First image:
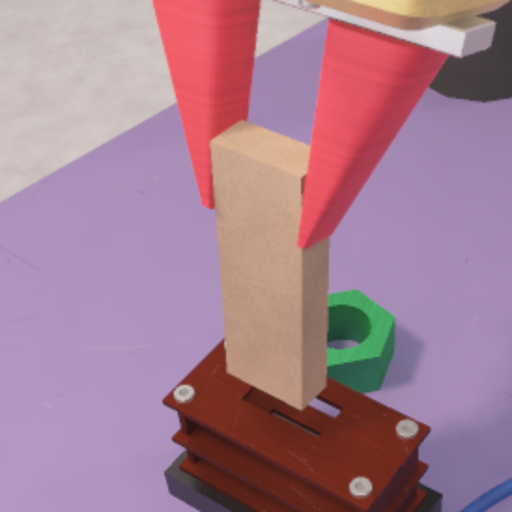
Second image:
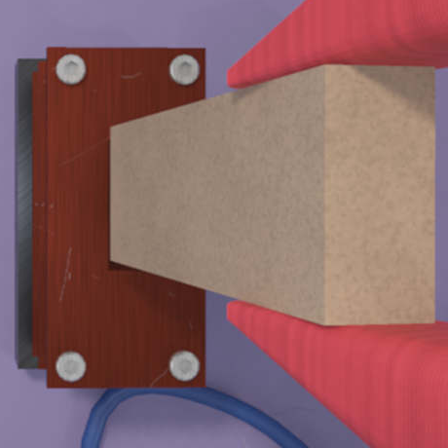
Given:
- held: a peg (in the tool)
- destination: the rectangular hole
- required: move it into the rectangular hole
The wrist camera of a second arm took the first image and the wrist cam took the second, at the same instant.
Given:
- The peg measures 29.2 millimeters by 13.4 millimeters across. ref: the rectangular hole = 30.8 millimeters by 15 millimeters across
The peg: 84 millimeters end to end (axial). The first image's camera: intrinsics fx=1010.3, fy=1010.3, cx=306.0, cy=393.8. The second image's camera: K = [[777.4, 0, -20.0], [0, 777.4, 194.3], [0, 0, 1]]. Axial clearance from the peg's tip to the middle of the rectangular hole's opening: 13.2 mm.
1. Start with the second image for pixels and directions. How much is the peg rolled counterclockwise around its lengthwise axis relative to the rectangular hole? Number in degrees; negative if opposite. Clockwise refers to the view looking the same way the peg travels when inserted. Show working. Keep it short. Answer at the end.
Across its leading end, its midline runs from [140, 260] to [140, 127]
Matched to the rectangular hole, that would run from [140, 260] to [140, 127]
So it's rolled about 0°
Final answer: 0
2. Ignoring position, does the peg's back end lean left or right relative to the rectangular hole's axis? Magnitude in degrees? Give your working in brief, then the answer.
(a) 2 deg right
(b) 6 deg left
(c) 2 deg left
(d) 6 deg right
Leading end at [140, 193]
50 mm back along its center line: [243, 194]
If it were straight, that would be at [214, 193]
The difference has a component of 30.2 px right
At about 6.35 px/mm, that's 30.2 / 6.35 = 4.8 mm
Its back end leans asin(4.8 / 50) = 6° that way, so its leading end points left
Final answer: d
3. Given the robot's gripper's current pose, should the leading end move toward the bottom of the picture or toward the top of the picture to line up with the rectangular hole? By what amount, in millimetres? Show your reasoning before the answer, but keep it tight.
Leading end at [140, 193], rectangular hole at [140, 205]
Gap along the axis ≈ 13.2 mm
Pushed straight in, it lands at [127, 193]
Its miss has a component of 11.7 px toward the top of the picture
Scale that way ≈ 4.21 px/mm
Offset = 11.7 / 4.21 = 2.8 mm
Final answer: 2.8 mm down
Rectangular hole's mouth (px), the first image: [291, 403]
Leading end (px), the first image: [276, 379]
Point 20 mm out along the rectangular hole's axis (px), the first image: [287, 362]
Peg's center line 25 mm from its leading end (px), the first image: [274, 319]
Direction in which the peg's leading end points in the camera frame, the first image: [0.00, 0.71, 0.71]
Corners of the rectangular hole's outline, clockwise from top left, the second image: [108, 140], [171, 140], [171, 270], [108, 270]
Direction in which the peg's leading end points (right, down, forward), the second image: [-0.12, 0.00, 0.99]
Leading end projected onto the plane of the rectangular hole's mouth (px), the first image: [279, 405]
